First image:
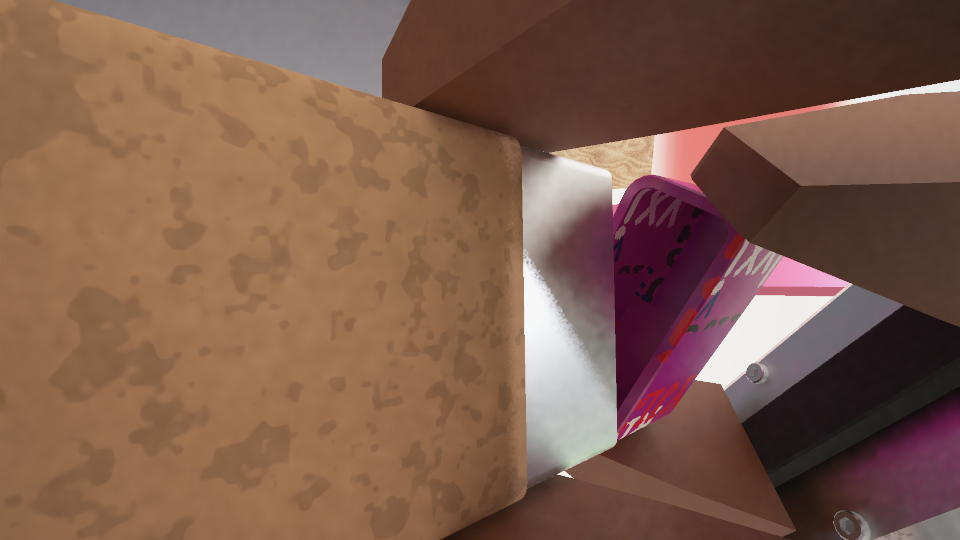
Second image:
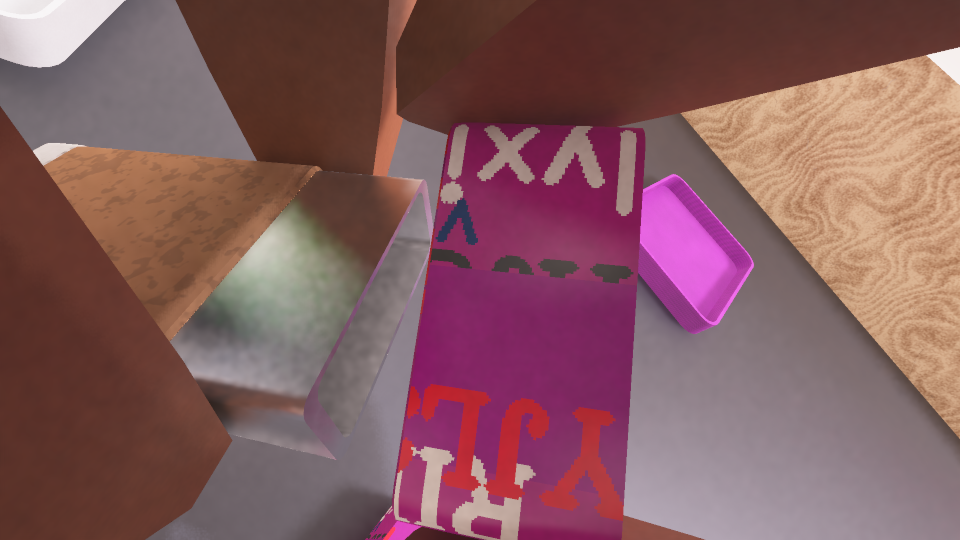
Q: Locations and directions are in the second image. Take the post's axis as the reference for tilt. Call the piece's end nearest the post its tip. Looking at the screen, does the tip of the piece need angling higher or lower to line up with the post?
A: Higher
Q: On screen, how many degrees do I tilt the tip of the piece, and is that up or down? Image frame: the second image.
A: 1.7°, up
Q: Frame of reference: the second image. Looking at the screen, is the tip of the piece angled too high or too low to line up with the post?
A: Too low
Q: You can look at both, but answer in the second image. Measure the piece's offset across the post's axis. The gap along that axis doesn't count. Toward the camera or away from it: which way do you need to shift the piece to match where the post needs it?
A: Away
